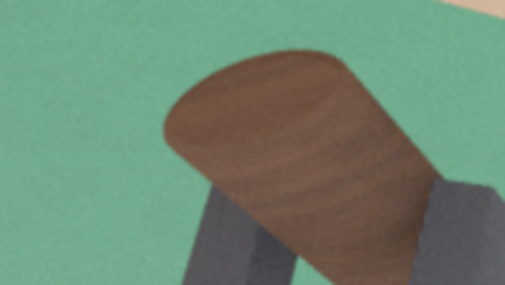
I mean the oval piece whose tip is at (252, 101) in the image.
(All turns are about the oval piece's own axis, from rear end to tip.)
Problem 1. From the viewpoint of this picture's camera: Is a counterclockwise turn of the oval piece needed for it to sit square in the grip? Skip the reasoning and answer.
No
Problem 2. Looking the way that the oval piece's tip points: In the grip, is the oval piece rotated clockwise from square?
Yes
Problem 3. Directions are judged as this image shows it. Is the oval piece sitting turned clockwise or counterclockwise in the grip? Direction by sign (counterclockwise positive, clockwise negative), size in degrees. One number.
26
